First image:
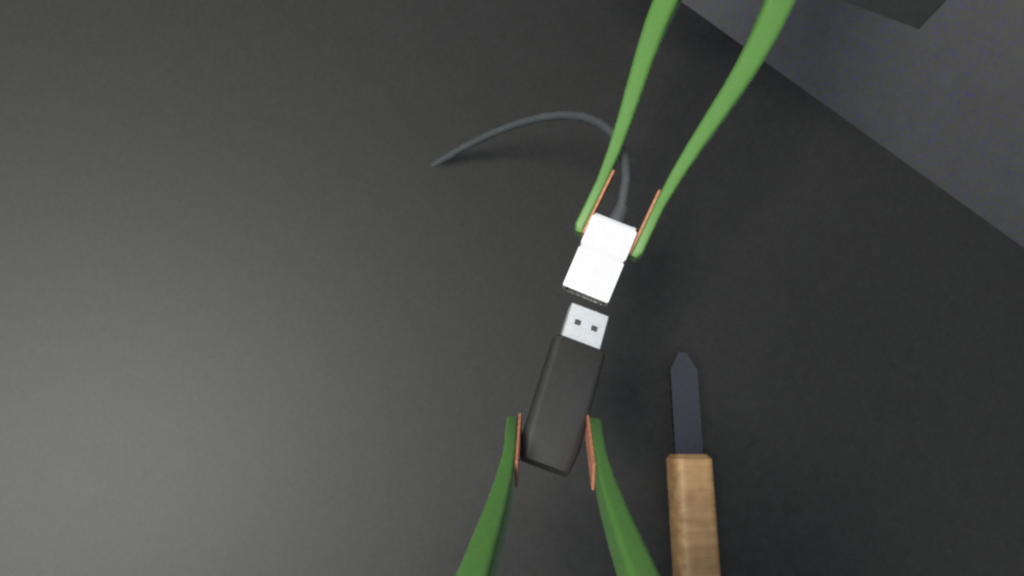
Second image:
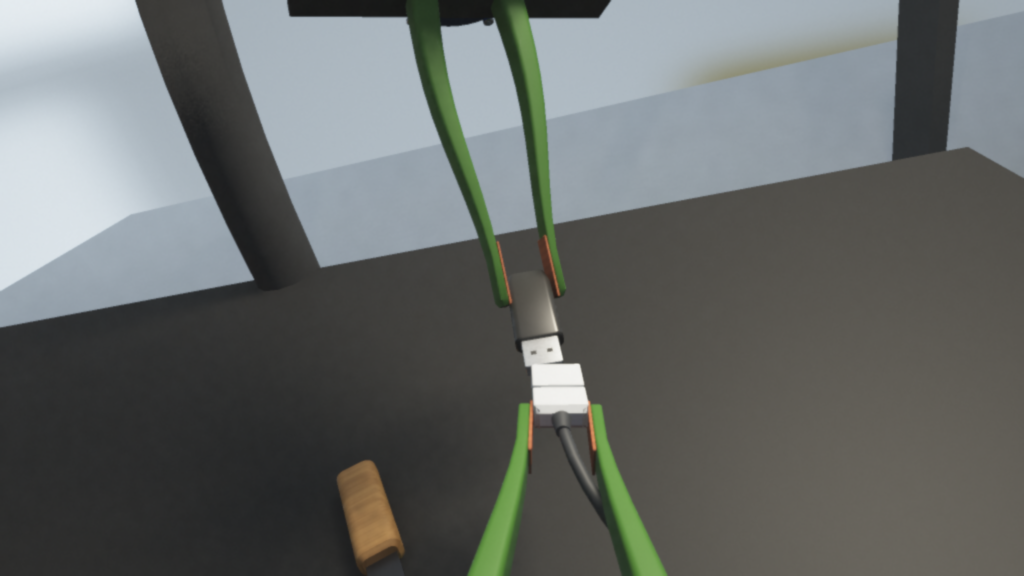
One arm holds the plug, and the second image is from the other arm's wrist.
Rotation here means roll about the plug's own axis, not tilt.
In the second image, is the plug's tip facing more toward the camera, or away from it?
Toward
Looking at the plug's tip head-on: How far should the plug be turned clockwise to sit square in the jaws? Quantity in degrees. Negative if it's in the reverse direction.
+13
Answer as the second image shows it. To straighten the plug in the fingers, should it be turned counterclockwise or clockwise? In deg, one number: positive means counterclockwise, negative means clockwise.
-13
